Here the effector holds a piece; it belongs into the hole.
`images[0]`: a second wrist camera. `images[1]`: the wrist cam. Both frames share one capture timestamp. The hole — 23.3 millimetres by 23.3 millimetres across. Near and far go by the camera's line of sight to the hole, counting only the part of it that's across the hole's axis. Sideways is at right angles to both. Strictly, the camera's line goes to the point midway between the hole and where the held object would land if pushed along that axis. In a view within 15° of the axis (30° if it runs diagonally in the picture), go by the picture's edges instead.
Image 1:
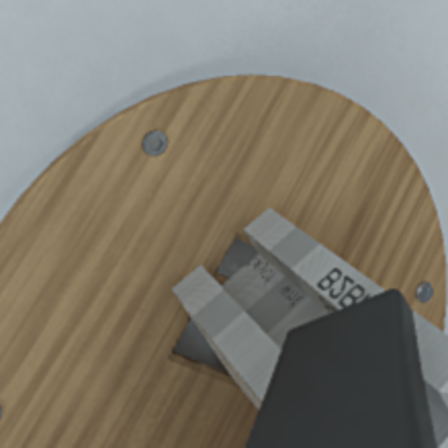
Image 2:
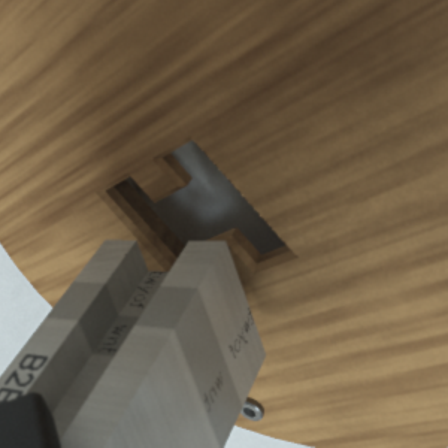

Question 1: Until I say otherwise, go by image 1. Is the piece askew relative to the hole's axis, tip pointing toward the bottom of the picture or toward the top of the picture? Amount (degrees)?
3° up

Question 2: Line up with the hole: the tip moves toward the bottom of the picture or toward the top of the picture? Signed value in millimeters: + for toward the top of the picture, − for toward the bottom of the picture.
-3.5

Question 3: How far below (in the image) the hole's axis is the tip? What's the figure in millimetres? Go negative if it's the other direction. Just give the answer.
-3.5

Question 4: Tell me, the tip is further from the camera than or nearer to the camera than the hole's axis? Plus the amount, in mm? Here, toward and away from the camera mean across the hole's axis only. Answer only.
8.8 mm nearer

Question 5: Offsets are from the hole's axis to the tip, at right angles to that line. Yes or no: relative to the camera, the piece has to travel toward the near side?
No

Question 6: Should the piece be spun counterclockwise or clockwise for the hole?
Counterclockwise

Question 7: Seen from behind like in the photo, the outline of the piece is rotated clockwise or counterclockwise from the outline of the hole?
clockwise
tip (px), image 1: (247, 287)
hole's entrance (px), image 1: (252, 316)
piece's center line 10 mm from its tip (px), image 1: (269, 309)
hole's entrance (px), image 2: (189, 222)
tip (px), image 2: (185, 291)
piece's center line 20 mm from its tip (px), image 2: (134, 375)
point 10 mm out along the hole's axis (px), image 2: (164, 260)
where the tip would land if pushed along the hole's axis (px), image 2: (201, 266)
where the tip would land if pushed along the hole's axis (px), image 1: (234, 277)
